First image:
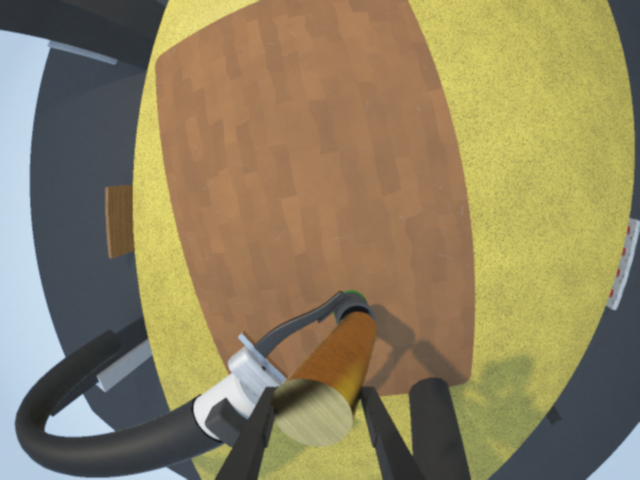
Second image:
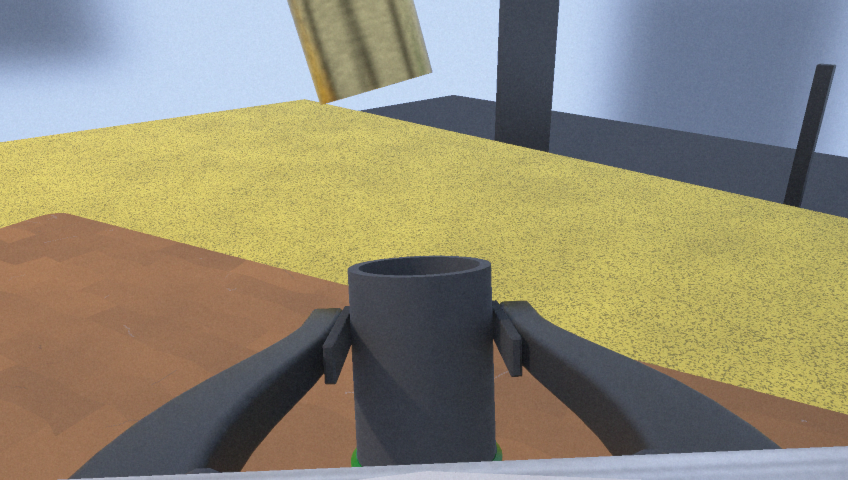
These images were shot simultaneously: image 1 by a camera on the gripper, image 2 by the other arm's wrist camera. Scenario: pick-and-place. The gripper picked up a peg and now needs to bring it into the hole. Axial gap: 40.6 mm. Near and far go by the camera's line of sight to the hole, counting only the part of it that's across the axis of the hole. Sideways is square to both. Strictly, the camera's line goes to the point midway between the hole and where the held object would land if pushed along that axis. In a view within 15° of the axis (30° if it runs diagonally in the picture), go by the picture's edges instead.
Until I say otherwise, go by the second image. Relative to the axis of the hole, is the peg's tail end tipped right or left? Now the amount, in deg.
14 degrees left
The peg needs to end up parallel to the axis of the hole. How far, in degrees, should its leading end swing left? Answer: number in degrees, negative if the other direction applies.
+14
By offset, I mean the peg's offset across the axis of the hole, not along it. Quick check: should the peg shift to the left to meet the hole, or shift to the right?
It should shift to the right.
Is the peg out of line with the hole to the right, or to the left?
left
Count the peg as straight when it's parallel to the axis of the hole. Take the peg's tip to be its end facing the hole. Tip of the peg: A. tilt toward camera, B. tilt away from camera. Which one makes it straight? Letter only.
A
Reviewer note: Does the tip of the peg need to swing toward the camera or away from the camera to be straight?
The tip needs to swing 9° toward the camera.
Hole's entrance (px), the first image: (356, 321)
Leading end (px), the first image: (357, 330)
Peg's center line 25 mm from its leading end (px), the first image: (352, 341)
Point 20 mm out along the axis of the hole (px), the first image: (359, 329)
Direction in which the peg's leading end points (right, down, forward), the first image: [0.27, 0.08, 0.96]
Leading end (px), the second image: (376, 88)
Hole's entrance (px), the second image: (419, 265)
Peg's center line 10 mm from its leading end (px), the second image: (363, 44)
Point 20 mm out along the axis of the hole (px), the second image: (415, 178)
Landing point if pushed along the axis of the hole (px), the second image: (384, 266)
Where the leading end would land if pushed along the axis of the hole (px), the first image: (351, 314)
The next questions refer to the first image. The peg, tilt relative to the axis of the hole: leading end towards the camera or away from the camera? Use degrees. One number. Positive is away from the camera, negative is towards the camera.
+11
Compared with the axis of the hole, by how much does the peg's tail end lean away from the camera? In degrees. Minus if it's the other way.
-11
